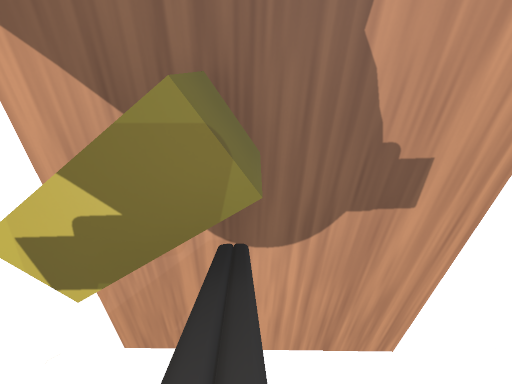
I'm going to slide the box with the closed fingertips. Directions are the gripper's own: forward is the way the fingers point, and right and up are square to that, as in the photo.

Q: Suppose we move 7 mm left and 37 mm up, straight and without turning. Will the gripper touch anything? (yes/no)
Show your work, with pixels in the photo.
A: Path of the gripper's tip: [233, 247] to [207, 172]
Height above the table: 12 mm to 12 mm
After 20 mm, a finger hits the box at [183, 241].
Answer: yes

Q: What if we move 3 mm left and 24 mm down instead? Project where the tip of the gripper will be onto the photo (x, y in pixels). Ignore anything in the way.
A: [232, 283]

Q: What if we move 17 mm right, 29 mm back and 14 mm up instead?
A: [276, 279]

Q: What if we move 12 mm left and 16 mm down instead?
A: [212, 273]

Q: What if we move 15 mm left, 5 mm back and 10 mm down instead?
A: [201, 273]
